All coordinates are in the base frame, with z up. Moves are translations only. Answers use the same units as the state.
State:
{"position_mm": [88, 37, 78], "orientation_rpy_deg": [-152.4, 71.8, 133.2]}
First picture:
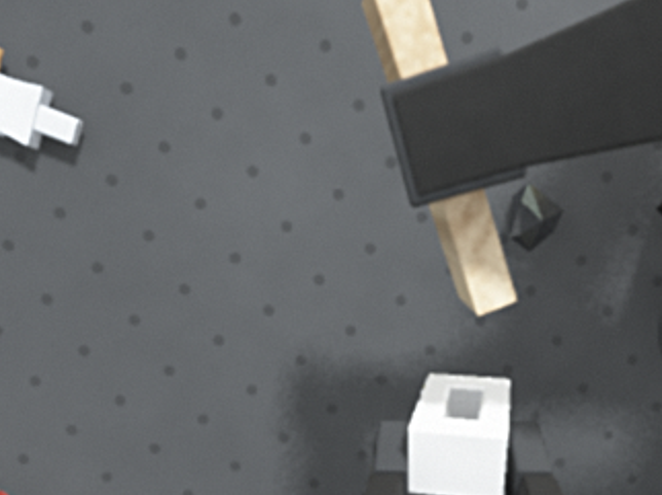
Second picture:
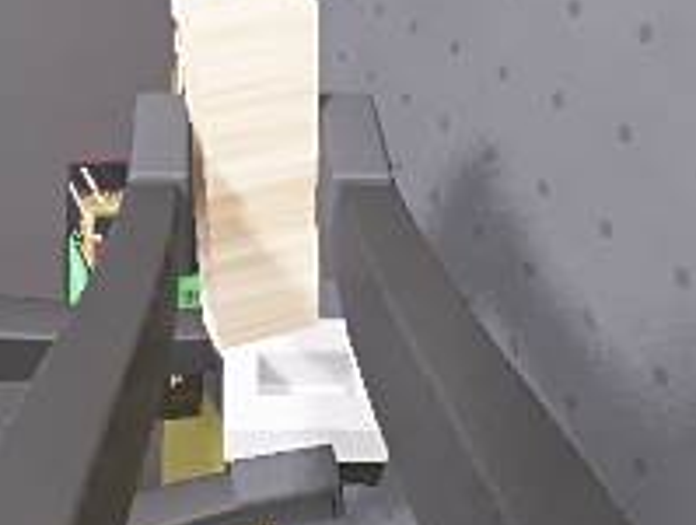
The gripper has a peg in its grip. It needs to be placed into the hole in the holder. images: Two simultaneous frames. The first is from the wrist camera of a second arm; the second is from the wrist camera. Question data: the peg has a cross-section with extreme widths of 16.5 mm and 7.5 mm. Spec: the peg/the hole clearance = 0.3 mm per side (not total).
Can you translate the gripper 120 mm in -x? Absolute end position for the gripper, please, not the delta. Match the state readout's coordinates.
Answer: [-32, 37, 78]
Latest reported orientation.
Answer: [-152.4, 71.8, 133.2]
